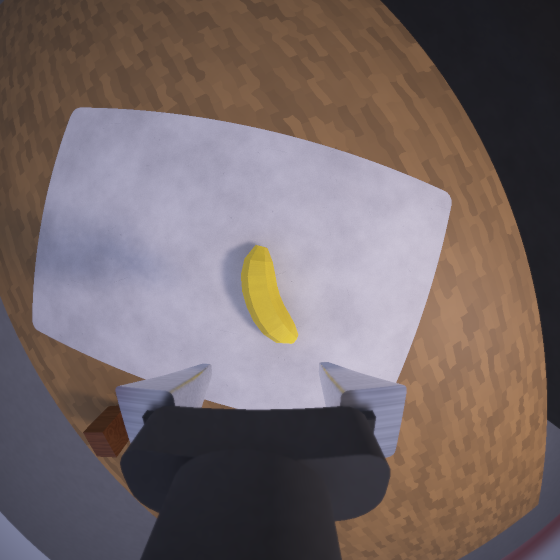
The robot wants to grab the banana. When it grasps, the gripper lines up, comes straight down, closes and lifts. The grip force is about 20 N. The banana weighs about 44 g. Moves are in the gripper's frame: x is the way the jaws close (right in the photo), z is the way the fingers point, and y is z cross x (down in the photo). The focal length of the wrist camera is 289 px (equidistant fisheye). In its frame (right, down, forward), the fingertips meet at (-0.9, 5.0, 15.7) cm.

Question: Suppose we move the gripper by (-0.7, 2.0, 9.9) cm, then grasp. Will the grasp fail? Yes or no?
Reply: Yes

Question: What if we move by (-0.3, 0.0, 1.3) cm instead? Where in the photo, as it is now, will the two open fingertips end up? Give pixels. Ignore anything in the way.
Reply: (211, 360) and (310, 359)

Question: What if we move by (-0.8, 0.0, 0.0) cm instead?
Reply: (198, 368) and (304, 368)
